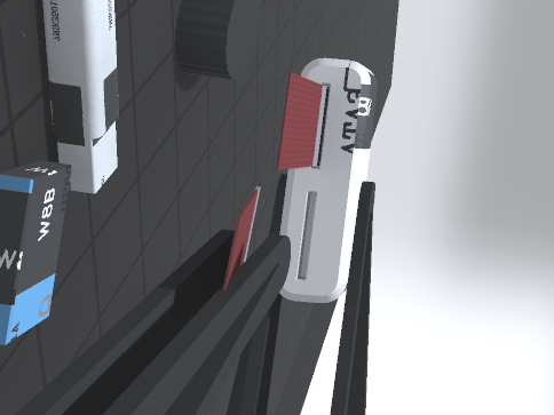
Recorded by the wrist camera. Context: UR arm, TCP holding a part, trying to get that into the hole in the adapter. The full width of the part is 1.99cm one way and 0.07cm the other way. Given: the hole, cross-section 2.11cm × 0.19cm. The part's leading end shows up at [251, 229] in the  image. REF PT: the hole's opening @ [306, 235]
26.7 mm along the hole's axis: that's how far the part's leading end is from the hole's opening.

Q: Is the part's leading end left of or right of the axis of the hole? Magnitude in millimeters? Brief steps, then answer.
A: Tip at [251, 229], hole at [306, 235]
Gap along the axis ≈ 26.7 mm
Pushed straight in, it lands at [277, 219]
Its miss has a component of 29.5 px left
Scale that way ≈ 4.12 px/mm
Offset = 29.5 / 4.12 = 7.2 mm
So: 7.2 mm left
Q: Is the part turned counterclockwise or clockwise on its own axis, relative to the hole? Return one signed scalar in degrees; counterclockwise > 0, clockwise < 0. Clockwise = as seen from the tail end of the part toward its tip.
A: -4
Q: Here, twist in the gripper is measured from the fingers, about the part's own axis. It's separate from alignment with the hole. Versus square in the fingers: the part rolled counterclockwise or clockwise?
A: Clockwise
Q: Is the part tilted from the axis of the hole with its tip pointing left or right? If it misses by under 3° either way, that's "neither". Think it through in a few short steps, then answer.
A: Tip at [251, 229]
30 mm back along its center line: [237, 256]
If it were straight, that would be at [211, 244]
The difference has a component of 26.1 px right
At about 5.51 px/mm, that's 26.1 / 5.51 = 4.7 mm
Its tail end leans asin(4.7 / 30) = 9° that way, so its tip points left
So: Left
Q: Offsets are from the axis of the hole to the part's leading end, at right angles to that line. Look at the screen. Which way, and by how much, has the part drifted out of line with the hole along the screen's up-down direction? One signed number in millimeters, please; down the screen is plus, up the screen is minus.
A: -3.8 mm
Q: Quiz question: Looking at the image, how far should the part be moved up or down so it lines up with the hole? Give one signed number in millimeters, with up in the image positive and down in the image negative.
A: -3.8 mm
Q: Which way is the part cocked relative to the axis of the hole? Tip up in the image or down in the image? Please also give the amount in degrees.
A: 4° up
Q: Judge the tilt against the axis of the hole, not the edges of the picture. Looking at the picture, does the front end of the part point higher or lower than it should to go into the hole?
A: higher
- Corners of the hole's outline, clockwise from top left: [308, 191], [316, 192], [305, 279], [297, 279]
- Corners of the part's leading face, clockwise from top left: [258, 184], [261, 185], [243, 275], [240, 274]
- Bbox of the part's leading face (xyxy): [240, 184, 261, 275]
